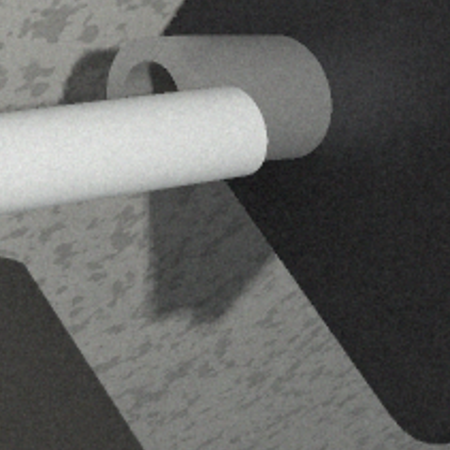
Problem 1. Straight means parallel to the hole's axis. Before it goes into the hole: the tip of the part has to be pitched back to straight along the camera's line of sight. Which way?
Away from the lens
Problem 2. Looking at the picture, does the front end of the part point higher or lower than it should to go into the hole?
higher
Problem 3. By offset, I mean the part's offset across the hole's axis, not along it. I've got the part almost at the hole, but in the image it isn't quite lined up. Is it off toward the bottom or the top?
bottom
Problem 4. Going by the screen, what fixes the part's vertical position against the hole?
Bring it higher
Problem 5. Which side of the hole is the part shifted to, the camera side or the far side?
The camera side, 16.7 mm.
